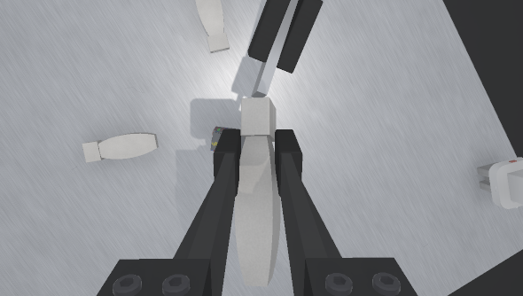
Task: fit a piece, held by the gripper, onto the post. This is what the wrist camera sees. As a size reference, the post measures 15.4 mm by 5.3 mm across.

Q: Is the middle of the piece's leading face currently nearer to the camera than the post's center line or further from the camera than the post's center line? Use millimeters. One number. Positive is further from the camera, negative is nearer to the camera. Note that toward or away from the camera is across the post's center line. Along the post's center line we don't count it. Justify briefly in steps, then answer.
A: Leading end at (259, 103), post at (258, 95)
Gap along the axis ≈ 3.8 mm
Pushed straight on, it lands at (261, 96)
Its miss has a component of 0.1 px nearer to the camera
Scale that way ≈ 0.48 px/mm
Offset = 0.1 / 0.48 = 0.2 mm
Final answer: -0.2
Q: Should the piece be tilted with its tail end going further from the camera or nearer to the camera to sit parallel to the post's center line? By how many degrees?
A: 3° further
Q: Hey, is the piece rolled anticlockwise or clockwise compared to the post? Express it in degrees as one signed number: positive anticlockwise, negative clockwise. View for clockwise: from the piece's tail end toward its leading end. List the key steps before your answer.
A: Across its leading end, its midline runs from (246, 104) to (273, 103)
Matched to the post, that would run from (246, 102) to (272, 104)
So it's rolled about 24° anticlockwise
Final answer: 24
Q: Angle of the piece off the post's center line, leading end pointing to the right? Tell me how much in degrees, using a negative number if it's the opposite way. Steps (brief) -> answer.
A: Leading end at (259, 103)
50 mm back along its center line: (259, 203)
If it were straight, that would be at (228, 198)
The difference has a component of 31.2 px to the right
At about 2.05 px/mm, that's 31.2 / 2.05 = 15.2 mm
Its tail end leans asin(15.2 / 50) = 18° that way, so its leading end points to the left
Final answer: -18
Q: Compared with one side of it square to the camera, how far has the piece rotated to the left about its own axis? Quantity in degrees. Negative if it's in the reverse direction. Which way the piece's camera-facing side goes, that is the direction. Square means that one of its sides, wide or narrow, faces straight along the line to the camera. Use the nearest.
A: 10
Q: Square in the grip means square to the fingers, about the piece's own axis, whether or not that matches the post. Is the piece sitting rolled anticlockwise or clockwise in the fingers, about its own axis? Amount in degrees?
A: 11° anticlockwise
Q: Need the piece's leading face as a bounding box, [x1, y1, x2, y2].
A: [240, 96, 276, 109]
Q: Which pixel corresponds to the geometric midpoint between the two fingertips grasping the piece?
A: (258, 147)
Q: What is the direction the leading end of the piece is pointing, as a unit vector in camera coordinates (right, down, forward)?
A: [0.00, -0.99, 0.15]
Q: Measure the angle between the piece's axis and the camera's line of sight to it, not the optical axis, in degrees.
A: 75
